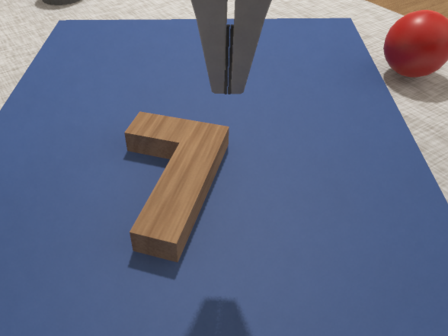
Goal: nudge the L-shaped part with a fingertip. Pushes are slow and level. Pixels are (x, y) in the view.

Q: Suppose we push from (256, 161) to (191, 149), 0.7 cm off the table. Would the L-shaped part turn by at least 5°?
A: Yes
